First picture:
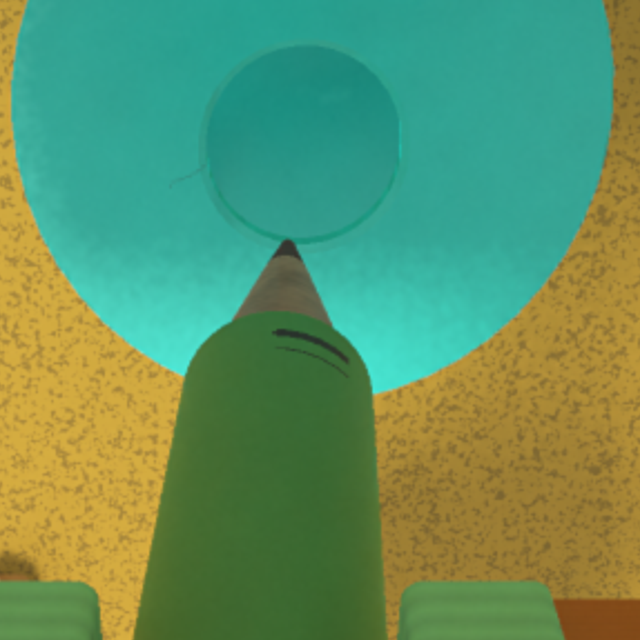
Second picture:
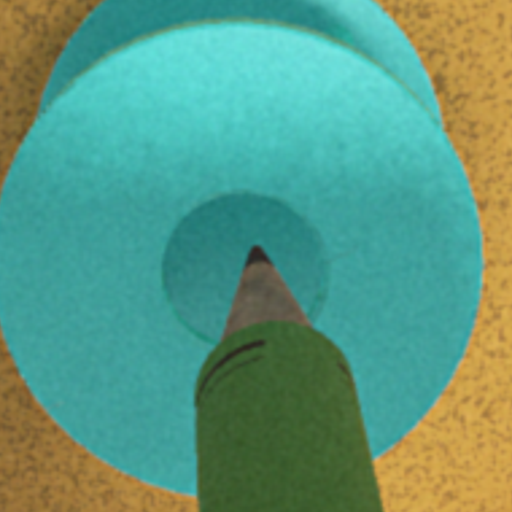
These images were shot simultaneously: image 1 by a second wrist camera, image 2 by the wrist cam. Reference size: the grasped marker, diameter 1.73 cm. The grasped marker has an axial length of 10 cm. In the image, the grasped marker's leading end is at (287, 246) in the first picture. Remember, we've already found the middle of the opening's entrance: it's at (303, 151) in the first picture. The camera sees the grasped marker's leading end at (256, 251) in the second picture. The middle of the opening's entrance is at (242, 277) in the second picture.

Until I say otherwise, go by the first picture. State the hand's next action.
Swing the grasped marker's back end 3° right, pivoting on its leading end. Move the grasped marker 3 mm right and 7 mm to the near side. Then slide it straight in.
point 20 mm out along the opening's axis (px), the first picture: (310, 212)
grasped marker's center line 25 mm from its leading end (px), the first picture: (281, 335)
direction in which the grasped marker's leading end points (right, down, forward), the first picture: [0.05, -0.59, 0.80]
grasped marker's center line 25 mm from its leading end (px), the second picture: (267, 336)
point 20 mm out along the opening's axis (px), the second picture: (241, 338)
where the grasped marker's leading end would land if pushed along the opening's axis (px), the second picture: (256, 223)
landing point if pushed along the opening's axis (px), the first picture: (285, 215)
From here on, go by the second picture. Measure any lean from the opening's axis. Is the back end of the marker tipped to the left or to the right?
right
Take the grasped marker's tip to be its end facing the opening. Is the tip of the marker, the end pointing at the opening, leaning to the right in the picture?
No
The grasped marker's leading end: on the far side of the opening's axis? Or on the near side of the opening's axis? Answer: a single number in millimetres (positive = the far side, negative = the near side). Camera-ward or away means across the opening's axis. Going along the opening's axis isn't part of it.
-8
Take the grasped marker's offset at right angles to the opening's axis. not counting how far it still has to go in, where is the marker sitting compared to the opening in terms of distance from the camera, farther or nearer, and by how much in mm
nearer, 8 mm
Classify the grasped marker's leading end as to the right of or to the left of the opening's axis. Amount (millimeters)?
2 mm right
